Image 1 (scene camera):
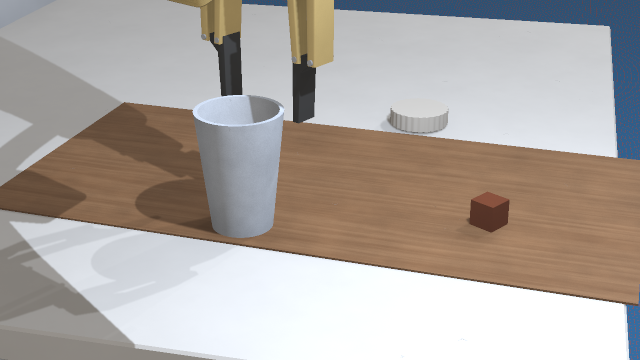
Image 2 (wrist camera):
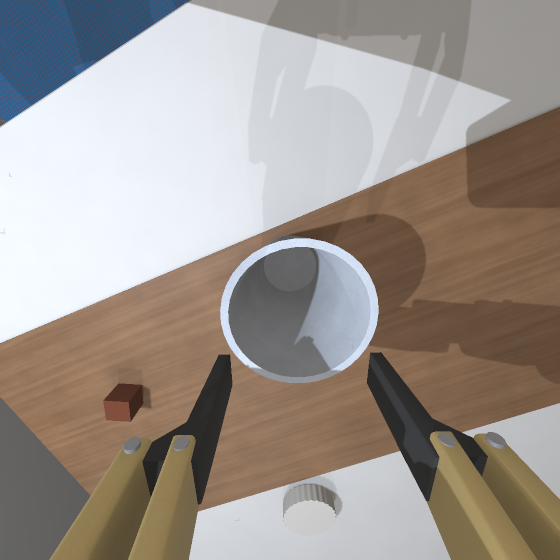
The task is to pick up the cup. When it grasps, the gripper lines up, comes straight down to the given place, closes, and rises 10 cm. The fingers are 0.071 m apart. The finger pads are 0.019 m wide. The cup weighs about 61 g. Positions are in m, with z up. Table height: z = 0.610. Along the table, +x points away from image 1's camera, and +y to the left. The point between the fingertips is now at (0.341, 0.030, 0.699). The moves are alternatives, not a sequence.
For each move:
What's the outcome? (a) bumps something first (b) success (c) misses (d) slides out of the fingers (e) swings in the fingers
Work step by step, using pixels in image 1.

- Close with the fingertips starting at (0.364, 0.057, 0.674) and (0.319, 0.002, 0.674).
Open fingertips: (236, 127) and (301, 148)
Their height above the table: 0.064 m
Way in: clear.
The fingers overlap it by 0.034 m from their tips.
They meet a corner or a slope.
That's too steep for friction to hold.
Answer: d

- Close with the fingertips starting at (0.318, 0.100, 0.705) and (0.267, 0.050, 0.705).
Open fingertips: (174, 111) and (233, 136)
Their height above the table: 0.095 m
Way in: clear.
The fingers overlap it by 0.003 m from their tips.
They meet a corner or a slope.
That's too steep for friction to hold.
Answer: d
